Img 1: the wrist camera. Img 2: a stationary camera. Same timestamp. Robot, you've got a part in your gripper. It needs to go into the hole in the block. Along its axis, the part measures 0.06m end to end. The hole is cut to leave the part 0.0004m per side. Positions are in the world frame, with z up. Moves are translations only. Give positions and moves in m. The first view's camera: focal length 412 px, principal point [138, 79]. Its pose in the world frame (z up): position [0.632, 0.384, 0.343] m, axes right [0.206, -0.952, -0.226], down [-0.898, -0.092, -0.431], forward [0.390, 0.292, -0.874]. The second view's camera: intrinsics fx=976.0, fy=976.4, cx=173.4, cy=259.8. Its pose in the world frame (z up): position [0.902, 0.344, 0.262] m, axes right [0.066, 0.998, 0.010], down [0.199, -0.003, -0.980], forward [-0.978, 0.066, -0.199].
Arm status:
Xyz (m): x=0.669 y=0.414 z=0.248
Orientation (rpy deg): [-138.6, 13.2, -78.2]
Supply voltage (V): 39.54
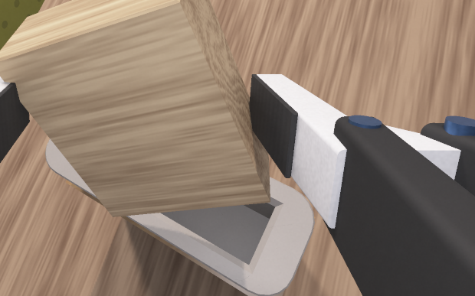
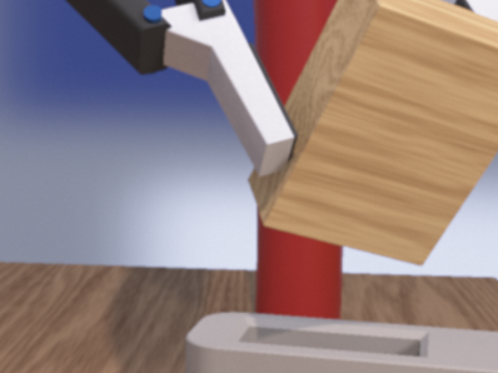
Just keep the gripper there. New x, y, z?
x=0.669 y=0.414 z=0.248
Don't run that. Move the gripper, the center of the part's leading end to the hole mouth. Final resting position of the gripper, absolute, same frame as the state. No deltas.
x=0.669 y=0.414 z=0.218
